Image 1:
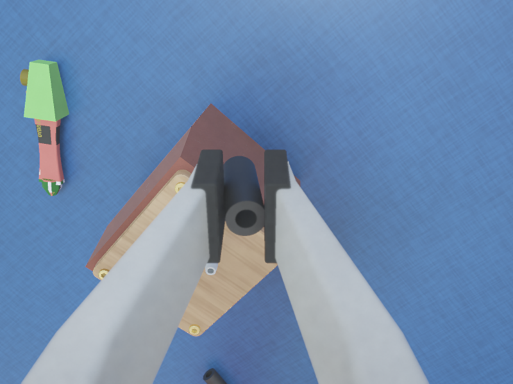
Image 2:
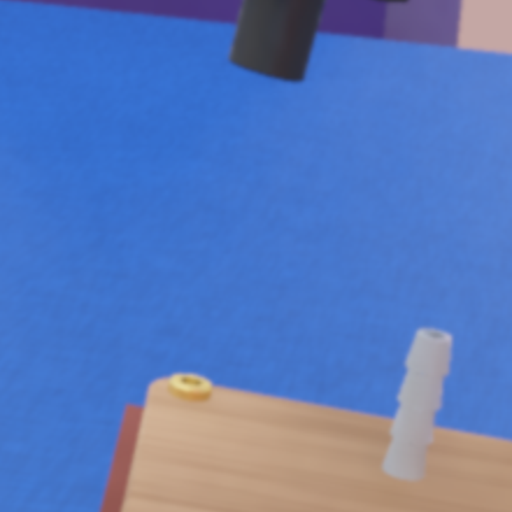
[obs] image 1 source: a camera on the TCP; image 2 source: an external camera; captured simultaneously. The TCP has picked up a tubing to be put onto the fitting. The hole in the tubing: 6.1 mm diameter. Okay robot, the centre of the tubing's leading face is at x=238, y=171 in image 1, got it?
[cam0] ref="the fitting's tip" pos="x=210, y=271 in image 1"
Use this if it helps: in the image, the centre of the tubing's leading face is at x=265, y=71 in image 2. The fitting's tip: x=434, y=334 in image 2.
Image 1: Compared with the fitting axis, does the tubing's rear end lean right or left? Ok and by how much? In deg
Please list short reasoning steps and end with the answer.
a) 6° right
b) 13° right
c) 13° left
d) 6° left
Leading end at x=238, y=171
30 mm back along its center line: x=245, y=217
If it were straight, that would be at x=234, y=217
The difference has a component of 11.3 px right
At about 3.59 px/mm, that's 11.3 / 3.59 = 3.1 mm
Its rear end leans asin(3.1 / 30) = 6° that way, so its leading end points left
Answer: a
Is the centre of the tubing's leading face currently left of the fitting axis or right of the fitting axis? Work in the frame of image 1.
Right
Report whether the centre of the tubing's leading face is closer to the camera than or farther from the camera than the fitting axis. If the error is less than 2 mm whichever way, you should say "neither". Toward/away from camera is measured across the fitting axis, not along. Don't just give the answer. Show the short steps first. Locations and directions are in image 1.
Image 1: leading end at x=238, y=171, fitting at x=210, y=271
Image 2: leading end at x=265, y=71, fitting at x=434, y=334
Let g be the gap along the axis, d the offset away from image 1's camera, and s the offset to the right in image 1
s ≈ 5.6 mm
In image 1 it looks -34.0 mm out along the axis: 0.62 g + 0.79 d - 0.02 s = -34.0
In image 2 it looks 31.4 mm out along the axis: 0.96 g - 0.22 d + 0.19 s = 31.4
Solving: g = 18.5 mm, d = -57.4 mm
Answer: Closer
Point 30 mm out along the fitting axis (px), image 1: x=203, y=321
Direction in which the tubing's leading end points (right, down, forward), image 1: [-0.11, -0.47, 0.88]
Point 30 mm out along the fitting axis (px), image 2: x=488, y=99
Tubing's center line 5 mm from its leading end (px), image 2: x=274, y=36
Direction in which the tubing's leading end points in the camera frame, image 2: [-0.27, 0.89, 0.37]
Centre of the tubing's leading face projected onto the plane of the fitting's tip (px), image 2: x=243, y=194
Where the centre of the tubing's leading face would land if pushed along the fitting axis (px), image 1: x=240, y=149
